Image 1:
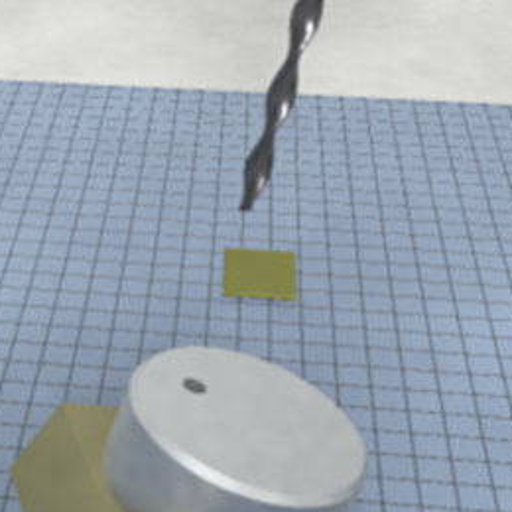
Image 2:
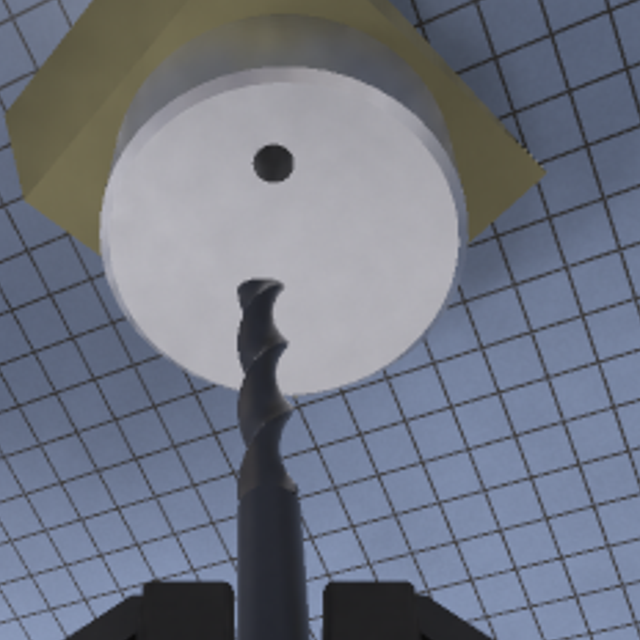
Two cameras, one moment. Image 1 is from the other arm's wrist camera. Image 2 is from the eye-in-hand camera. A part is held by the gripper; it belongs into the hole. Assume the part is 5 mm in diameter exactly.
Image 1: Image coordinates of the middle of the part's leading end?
x=245, y=208
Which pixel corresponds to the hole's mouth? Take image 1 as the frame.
x=194, y=386
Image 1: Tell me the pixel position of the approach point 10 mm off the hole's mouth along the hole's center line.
x=212, y=344
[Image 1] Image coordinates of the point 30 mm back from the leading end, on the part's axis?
x=301, y=32
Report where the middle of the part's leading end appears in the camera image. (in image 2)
x=261, y=288
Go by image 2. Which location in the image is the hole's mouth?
x=273, y=163
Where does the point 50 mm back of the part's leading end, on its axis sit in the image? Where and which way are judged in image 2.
x=272, y=590
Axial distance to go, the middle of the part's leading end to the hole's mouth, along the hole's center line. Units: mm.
37.5 mm
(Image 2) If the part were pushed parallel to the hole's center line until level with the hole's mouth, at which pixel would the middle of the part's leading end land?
x=264, y=135
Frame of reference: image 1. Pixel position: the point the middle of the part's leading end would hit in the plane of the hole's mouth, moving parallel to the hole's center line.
x=175, y=378
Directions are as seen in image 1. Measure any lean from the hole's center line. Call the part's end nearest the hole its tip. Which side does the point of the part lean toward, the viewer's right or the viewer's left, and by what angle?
The viewer's right, 5°
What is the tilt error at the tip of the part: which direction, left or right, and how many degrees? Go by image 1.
Right, 5°
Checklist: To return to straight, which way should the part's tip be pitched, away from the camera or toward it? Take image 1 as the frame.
The tip should be pitched 3° away from the camera.
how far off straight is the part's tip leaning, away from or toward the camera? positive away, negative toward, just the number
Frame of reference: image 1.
-3°
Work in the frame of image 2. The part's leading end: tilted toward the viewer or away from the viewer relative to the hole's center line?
Away
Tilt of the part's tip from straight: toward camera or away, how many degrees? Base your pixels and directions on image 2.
Away, 6°
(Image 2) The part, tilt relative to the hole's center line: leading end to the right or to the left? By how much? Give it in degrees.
Left, 1 deg
